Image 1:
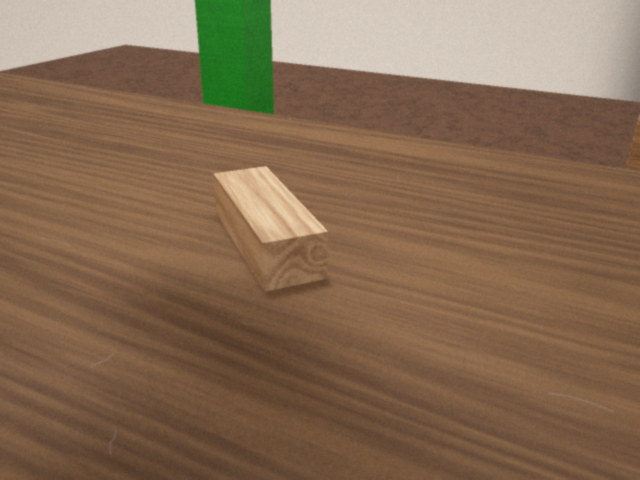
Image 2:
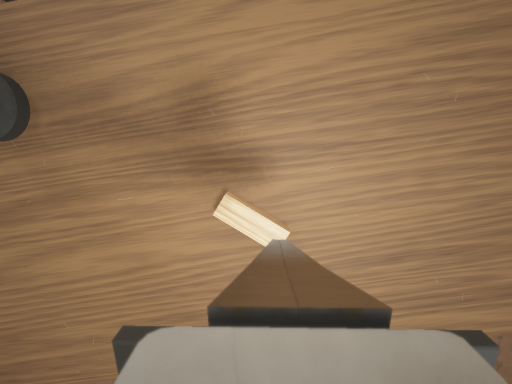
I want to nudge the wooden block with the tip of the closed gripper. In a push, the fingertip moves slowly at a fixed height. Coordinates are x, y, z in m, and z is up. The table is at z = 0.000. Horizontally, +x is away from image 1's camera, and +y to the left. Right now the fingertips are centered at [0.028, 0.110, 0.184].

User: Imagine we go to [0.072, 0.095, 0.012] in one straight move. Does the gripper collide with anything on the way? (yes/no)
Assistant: yes
